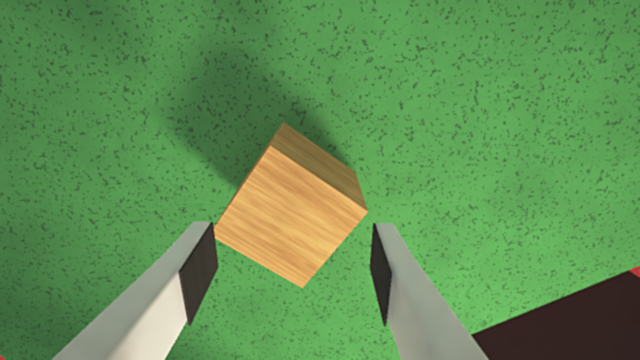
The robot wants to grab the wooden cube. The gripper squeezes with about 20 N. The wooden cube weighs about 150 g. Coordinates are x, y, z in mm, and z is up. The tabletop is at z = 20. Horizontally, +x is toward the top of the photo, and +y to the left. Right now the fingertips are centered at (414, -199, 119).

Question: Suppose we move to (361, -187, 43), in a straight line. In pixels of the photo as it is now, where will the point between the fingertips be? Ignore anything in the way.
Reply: (287, 250)

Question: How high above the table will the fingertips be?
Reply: 23 mm

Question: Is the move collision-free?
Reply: No

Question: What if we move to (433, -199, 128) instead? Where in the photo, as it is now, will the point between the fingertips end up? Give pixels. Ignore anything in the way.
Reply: (290, 214)

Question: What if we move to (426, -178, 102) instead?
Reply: (251, 202)

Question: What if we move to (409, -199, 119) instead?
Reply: (295, 255)

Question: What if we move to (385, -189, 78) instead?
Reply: (284, 249)

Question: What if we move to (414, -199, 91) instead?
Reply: (297, 215)

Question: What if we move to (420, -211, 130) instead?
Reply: (323, 246)
